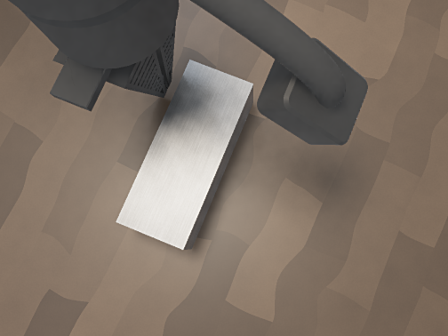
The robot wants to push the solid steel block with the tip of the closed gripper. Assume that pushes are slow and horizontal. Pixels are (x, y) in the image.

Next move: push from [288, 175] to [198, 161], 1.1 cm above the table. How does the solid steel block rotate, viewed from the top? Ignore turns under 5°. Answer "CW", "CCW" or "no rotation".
no rotation
